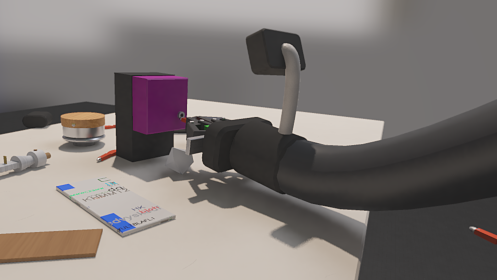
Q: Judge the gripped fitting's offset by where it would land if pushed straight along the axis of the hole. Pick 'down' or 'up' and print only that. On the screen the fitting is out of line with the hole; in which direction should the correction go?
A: up

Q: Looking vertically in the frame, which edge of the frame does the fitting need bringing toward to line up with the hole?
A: The top edge
